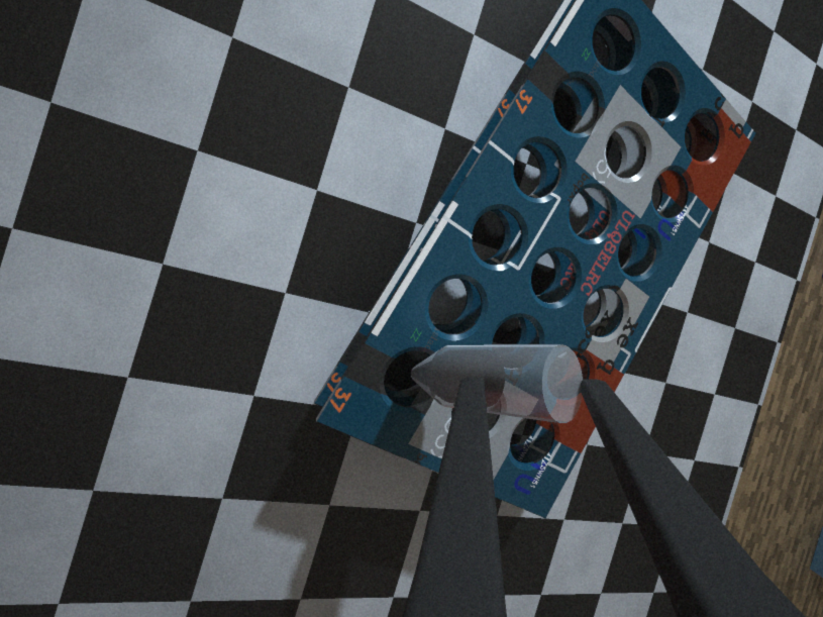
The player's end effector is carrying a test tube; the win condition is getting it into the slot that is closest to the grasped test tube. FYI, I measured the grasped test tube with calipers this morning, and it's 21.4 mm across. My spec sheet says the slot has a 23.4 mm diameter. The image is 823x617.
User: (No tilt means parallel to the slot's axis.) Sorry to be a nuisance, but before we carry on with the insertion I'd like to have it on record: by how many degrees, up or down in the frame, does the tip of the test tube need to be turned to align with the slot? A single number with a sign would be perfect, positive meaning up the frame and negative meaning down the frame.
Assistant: +13°

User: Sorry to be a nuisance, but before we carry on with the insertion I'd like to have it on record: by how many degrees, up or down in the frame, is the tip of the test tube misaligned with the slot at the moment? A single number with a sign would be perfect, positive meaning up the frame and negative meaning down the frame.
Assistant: -13°

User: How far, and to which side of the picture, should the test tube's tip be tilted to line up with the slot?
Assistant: 25° to the right

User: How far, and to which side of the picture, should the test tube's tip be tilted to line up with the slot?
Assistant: 25° to the right

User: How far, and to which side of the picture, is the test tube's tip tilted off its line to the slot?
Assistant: 25° to the left

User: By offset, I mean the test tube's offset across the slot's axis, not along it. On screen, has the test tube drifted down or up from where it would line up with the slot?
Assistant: Up

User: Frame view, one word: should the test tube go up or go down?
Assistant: down

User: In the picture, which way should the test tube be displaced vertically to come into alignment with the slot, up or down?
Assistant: Down
